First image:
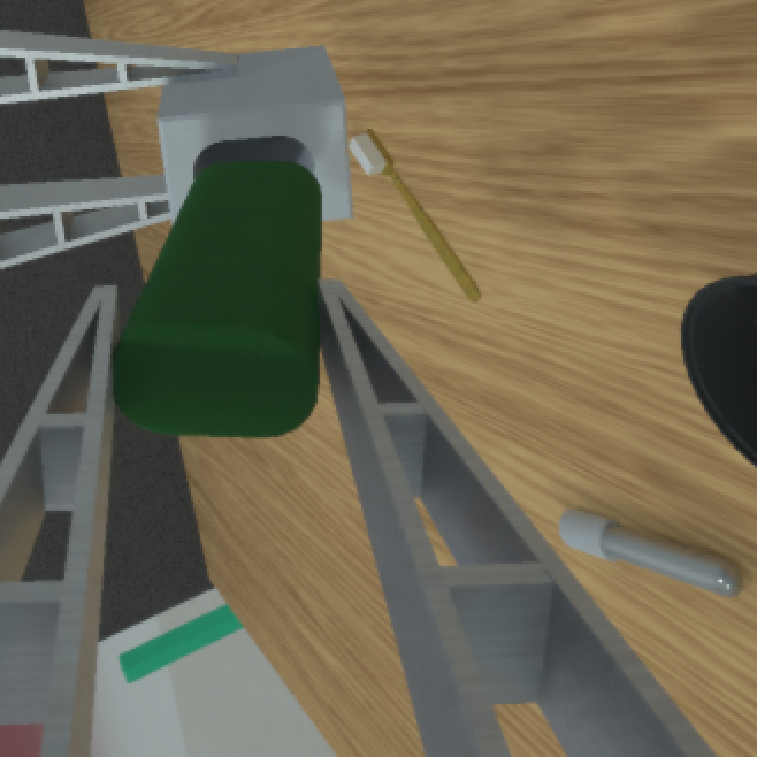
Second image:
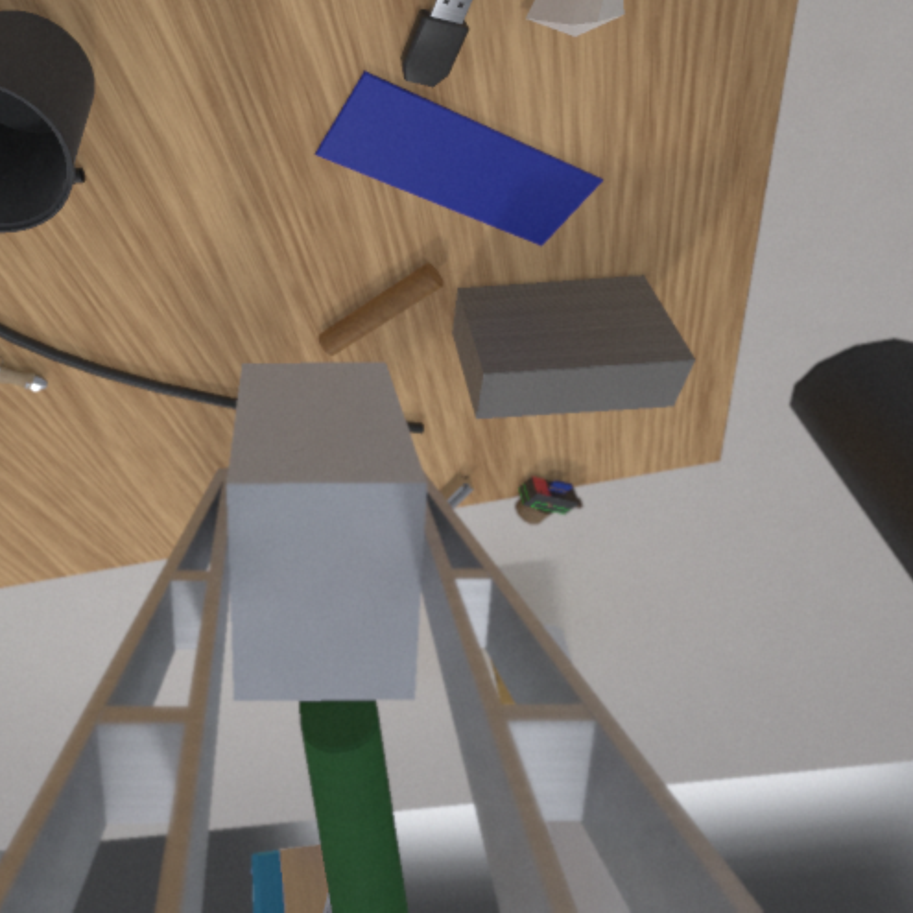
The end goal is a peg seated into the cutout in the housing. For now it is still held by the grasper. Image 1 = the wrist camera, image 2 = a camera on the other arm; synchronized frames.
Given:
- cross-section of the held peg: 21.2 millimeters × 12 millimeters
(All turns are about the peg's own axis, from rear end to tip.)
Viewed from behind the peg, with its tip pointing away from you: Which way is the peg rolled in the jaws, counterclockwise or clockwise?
Counterclockwise
